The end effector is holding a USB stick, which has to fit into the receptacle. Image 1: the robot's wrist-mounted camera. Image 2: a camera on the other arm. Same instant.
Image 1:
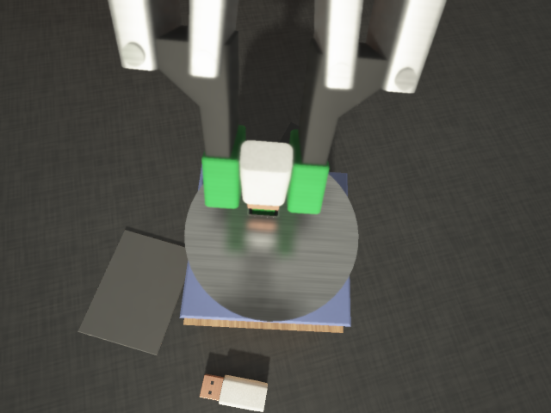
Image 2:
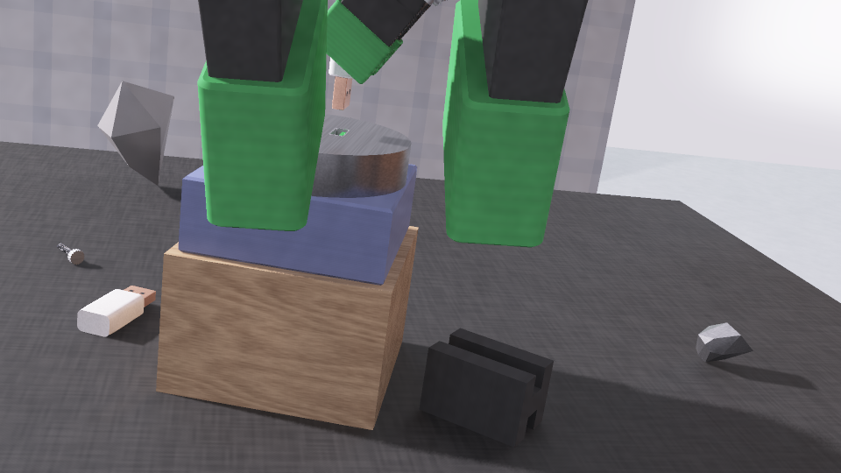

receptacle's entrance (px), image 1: [263, 209]
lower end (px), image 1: [263, 204]
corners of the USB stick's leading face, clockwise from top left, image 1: [248, 197], [278, 199], [278, 210], [247, 208]
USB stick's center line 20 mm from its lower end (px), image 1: [264, 183]
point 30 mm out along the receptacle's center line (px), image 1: [265, 180]
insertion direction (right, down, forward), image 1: [-0.07, 0.32, 0.95]
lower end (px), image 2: [340, 107]
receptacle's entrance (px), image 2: [339, 131]
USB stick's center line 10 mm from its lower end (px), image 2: [343, 80]
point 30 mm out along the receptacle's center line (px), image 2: [348, 51]
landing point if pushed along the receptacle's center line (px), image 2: [337, 131]
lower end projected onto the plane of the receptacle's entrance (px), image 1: [262, 211]
